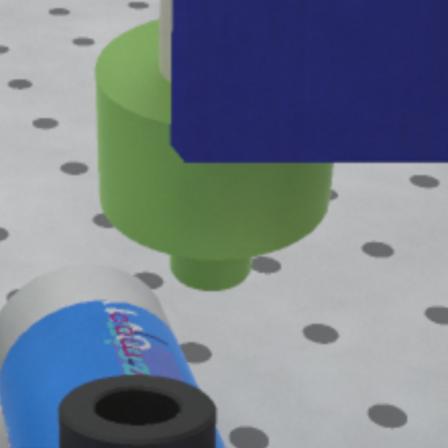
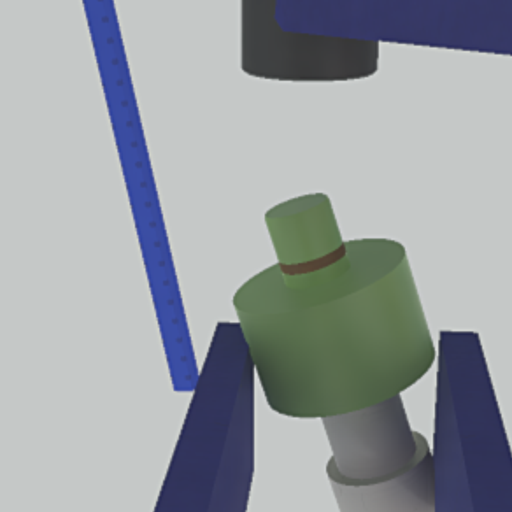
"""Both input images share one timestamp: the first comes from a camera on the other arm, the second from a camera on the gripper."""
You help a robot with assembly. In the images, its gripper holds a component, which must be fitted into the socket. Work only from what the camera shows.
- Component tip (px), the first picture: [210, 267]
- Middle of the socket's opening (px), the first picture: [137, 405]
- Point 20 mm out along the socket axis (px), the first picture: [137, 219]
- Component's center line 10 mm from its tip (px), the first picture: [213, 182]
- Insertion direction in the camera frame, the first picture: [0.03, 0.94, 0.35]
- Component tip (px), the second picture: [295, 205]
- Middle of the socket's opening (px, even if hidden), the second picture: [309, 71]
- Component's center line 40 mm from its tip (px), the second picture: [389, 496]
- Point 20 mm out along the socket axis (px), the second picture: [306, 230]
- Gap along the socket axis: 14.8 mm
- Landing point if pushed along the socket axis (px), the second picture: [297, 80]
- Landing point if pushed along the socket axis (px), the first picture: [207, 402]
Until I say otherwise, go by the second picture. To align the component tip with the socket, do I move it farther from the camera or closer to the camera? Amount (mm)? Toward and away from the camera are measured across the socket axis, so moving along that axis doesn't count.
Farther, 7.1 mm
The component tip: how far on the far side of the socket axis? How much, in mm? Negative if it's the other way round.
-7.1
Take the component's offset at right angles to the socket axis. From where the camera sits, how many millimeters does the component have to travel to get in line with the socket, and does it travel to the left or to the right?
1.4 mm, to the right
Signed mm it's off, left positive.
1.4 mm
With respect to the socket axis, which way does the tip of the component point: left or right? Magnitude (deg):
Left, 18°
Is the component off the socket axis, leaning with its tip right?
No
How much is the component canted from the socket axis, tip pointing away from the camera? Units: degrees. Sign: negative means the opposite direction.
1
